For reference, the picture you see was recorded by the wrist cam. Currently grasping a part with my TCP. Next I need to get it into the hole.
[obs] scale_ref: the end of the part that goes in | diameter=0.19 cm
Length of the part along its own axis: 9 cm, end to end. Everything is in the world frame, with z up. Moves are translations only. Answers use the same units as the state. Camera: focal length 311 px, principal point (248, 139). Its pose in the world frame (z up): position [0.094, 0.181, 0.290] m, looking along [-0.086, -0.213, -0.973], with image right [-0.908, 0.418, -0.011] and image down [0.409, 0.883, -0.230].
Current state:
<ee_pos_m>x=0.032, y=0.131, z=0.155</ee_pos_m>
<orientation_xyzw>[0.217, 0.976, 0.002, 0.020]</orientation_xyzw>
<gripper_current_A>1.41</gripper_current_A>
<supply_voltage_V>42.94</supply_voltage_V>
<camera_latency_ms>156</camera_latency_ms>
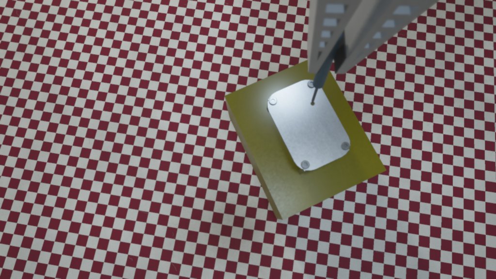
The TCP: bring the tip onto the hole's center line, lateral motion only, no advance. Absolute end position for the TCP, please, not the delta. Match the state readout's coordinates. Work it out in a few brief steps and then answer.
Now at x=0.032, y=0.131, z=0.155
Move by x=-0.001, y=0.000, z=0.000
x: 0.032 - 0.001 = 0.031
y: 0.131 + 0.000 = 0.131
z: 0.155 + 0.000 = 0.155
Answer: x=0.031, y=0.131, z=0.155

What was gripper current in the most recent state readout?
1.41 A
